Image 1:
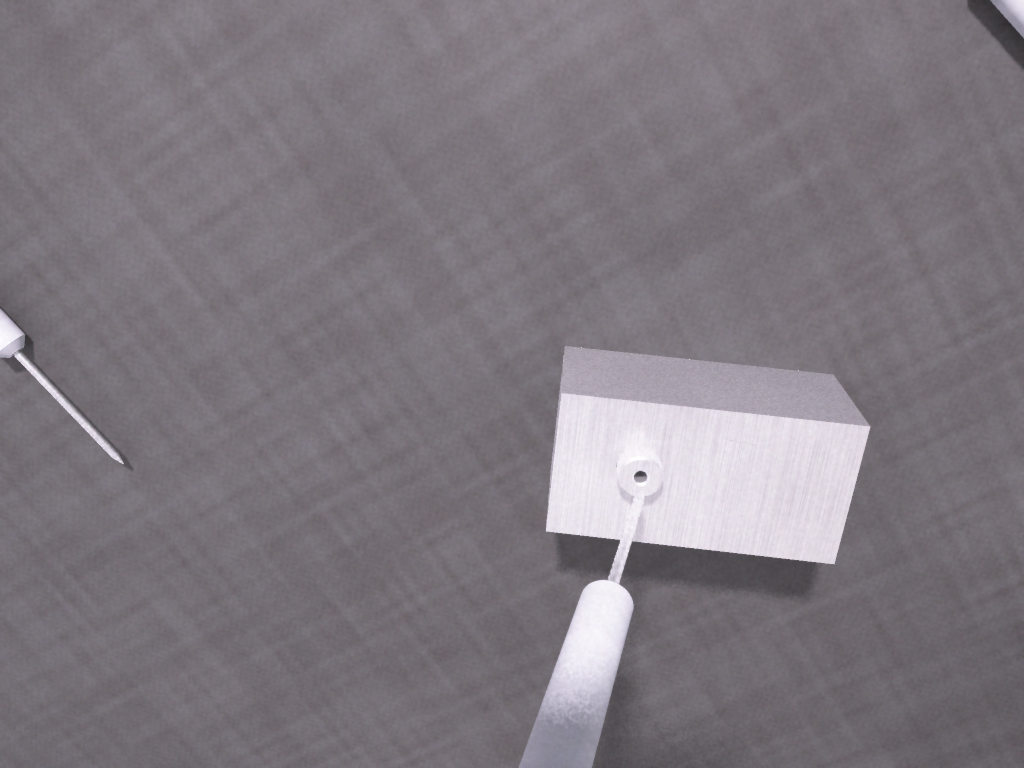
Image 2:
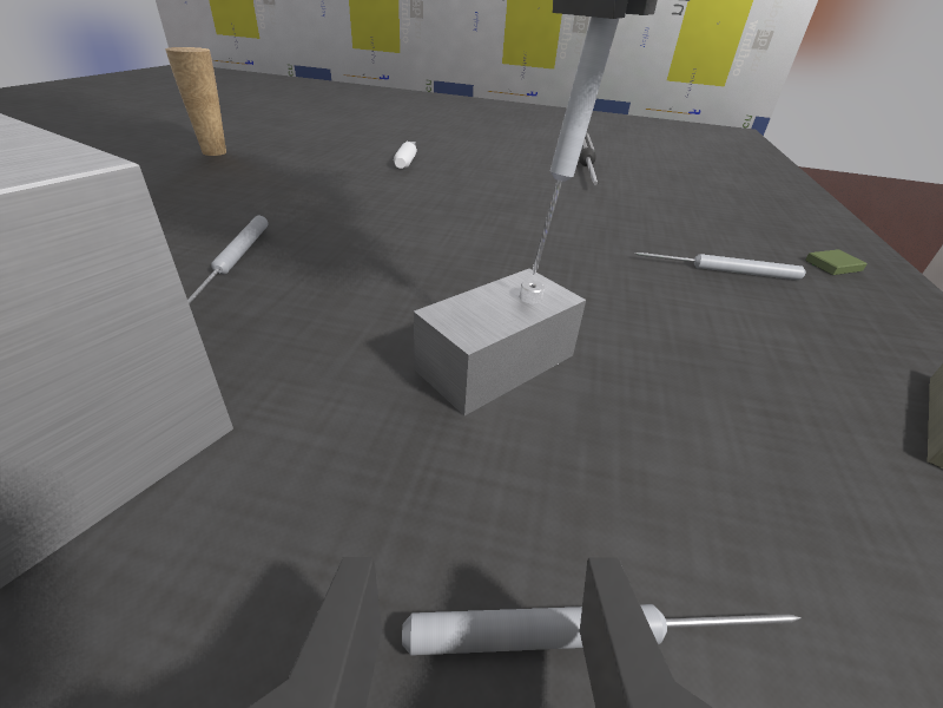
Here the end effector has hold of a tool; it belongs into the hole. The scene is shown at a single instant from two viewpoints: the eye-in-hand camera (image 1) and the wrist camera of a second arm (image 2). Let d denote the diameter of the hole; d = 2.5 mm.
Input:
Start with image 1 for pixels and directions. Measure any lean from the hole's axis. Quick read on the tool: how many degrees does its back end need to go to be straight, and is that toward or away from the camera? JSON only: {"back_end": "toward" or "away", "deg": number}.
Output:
{"back_end": "away", "deg": 1.9}

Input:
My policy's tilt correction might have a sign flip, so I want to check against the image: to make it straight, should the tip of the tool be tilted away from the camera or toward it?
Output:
The tip should be tilted toward the camera.

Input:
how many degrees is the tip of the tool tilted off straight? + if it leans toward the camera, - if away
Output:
-1.9°

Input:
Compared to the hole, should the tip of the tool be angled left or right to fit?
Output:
Left.
